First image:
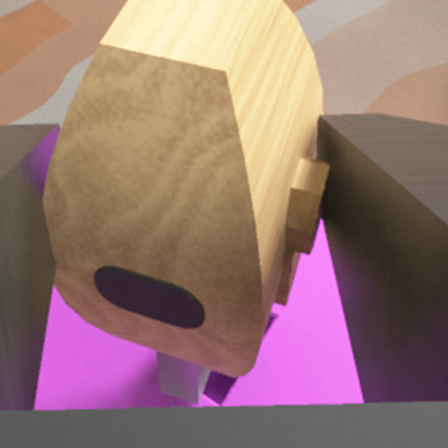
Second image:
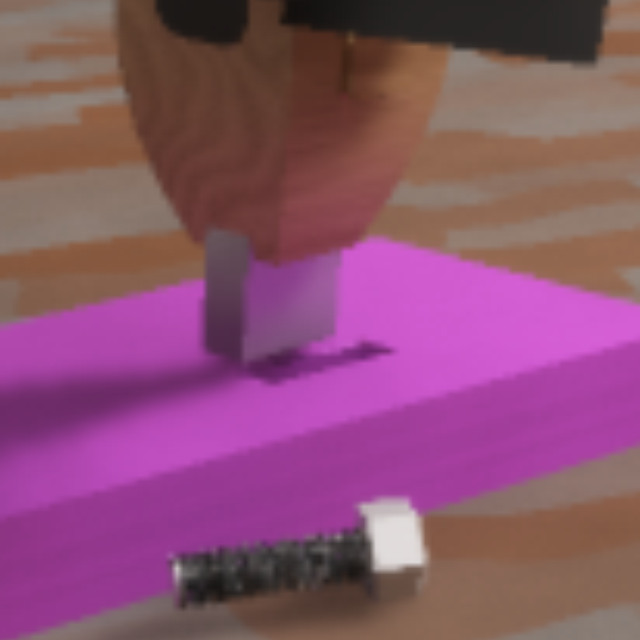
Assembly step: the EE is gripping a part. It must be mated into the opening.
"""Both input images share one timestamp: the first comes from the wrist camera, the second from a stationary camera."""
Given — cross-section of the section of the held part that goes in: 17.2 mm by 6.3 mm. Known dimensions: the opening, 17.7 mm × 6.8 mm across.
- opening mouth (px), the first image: [231, 348]
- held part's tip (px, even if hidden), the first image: [197, 351]
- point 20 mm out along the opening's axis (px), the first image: [217, 290]
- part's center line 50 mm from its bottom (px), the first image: [191, 156]
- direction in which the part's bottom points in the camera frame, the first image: [0.04, 0.72, 0.69]
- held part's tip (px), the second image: [269, 344]
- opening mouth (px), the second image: [317, 361]
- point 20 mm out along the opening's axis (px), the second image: [305, 197]
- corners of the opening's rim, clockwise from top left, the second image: [239, 372], [361, 340], [394, 350], [272, 383]
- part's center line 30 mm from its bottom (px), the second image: [283, 96]
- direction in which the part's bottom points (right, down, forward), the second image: [-0.10, 0.96, 0.28]
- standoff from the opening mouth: 0.23 cm
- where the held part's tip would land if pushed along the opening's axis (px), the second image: [270, 362]
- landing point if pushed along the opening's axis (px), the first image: [199, 357]

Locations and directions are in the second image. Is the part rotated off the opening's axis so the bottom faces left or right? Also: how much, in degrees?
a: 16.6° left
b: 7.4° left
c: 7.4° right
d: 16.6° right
b

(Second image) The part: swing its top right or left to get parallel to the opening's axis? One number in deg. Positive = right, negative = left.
-7.4

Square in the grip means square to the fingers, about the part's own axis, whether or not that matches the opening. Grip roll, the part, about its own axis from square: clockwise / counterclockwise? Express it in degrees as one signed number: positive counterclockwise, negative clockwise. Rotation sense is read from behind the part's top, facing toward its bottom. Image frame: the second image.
-20.8

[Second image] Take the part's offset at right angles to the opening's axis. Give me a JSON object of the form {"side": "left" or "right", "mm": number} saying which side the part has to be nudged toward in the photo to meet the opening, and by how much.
{"side": "right", "mm": 5.5}

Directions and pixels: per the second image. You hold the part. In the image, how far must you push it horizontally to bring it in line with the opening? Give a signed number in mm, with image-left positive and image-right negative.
-5.5 mm

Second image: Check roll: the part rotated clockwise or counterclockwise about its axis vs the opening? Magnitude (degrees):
counterclockwise, 15.6°

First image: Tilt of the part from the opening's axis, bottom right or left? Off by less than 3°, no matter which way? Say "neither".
left

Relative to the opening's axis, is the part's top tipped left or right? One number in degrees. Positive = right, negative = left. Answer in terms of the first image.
7.5
